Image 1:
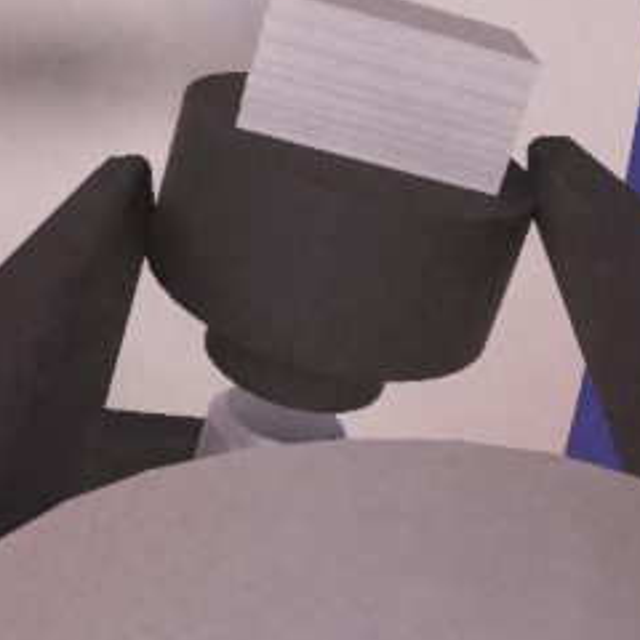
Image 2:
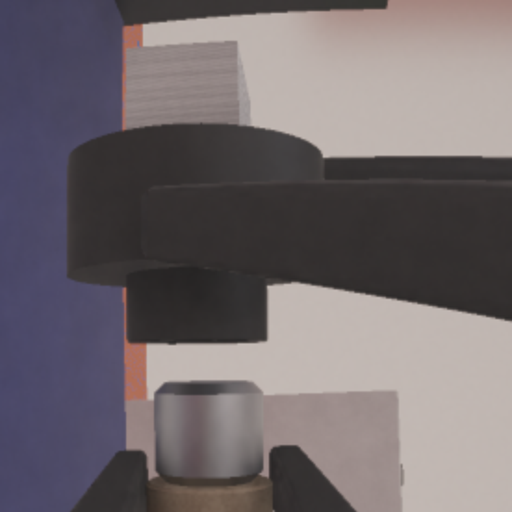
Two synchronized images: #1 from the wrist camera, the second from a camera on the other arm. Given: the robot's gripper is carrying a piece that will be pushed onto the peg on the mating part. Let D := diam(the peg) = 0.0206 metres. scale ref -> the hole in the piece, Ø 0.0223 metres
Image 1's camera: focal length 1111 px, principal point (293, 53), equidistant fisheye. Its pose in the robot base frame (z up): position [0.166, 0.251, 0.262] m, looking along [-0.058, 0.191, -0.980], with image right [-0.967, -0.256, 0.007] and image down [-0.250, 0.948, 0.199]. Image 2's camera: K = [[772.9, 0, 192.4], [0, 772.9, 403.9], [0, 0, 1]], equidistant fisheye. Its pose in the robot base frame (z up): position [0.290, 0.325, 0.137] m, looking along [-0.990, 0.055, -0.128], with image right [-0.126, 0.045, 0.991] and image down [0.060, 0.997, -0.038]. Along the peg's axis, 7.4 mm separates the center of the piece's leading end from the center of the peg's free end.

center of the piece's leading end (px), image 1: (294, 362)
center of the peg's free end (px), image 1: (281, 411)
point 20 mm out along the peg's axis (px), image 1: (318, 292)
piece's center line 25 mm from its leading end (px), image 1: (343, 205)
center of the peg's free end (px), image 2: (208, 381)
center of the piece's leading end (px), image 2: (197, 342)
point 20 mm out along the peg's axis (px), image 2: (207, 275)
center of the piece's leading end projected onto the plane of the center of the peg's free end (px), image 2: (197, 381)
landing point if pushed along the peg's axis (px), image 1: (280, 404)
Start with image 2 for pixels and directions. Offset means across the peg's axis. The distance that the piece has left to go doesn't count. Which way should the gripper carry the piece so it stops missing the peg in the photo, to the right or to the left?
It should carry it to the right.
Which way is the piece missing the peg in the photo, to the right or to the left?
It's missing it to the left.
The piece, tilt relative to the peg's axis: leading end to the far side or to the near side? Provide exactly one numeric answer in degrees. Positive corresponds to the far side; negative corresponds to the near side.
-0.6
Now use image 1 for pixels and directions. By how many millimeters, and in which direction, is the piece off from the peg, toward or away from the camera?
2 mm away from the camera
